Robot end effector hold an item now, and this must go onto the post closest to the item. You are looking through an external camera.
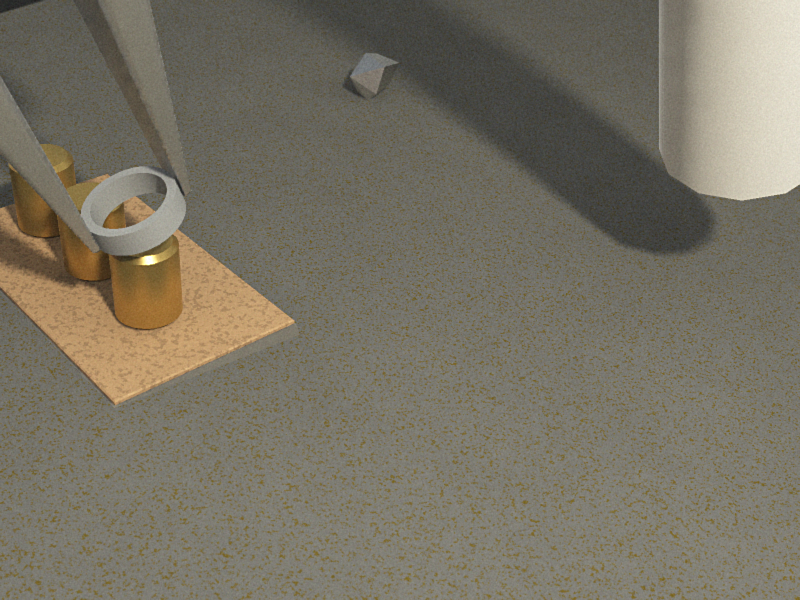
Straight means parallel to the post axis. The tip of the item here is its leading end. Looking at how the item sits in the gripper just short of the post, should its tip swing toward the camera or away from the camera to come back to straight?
Its tip should swing 8° toward the camera.
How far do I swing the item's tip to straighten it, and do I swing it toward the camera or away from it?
8°, toward the camera
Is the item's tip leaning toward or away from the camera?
It's leaning away from the camera.
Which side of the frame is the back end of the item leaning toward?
Left
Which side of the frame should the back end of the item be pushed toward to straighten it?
Right
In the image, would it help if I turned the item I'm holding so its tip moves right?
No
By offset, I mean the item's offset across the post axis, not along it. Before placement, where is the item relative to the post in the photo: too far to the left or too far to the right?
It's too far to the left.
